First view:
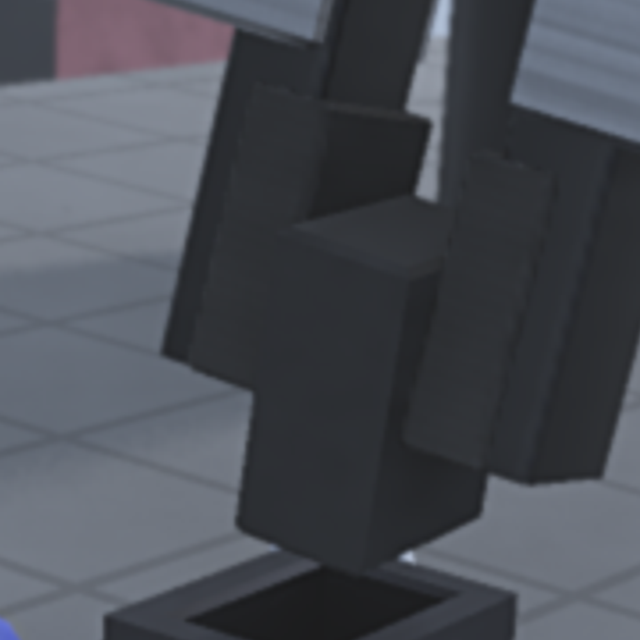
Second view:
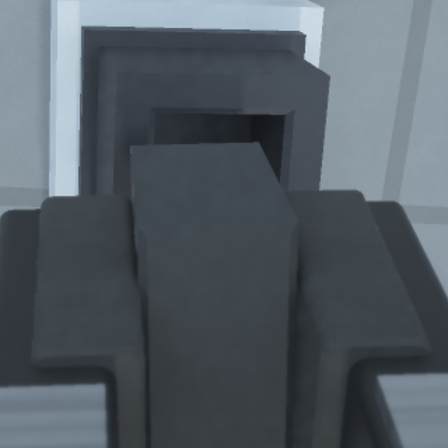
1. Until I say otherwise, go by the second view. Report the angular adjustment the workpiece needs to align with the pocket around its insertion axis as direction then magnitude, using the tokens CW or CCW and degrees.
CW 3.5
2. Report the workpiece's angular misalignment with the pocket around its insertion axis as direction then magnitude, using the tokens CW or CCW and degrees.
CCW 3.5
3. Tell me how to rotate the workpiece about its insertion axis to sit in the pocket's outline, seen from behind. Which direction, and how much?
Clockwise, 3.5 degrees
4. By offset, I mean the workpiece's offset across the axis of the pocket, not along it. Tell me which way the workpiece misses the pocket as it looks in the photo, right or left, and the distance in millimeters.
Left, 4.2 millimeters
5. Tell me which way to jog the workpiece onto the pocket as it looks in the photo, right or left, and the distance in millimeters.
Right, 4.2 millimeters
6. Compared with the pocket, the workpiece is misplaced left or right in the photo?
Left
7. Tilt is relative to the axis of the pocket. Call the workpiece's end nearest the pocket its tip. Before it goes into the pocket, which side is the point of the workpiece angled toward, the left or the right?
It's angled toward the right.
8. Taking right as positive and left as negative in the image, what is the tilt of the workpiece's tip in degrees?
6.3°
